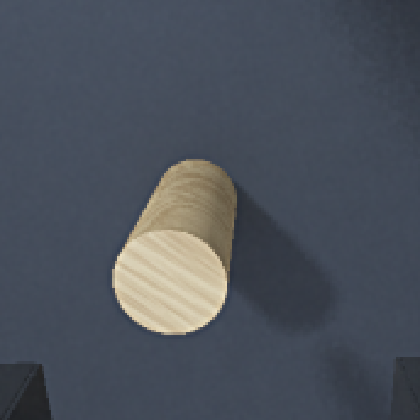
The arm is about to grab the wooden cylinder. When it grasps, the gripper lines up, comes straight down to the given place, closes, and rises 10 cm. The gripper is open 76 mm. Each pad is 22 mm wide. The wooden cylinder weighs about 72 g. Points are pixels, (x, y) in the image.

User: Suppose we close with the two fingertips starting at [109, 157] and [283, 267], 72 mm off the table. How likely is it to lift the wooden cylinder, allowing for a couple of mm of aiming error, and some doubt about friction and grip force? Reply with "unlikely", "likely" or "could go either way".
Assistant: could go either way
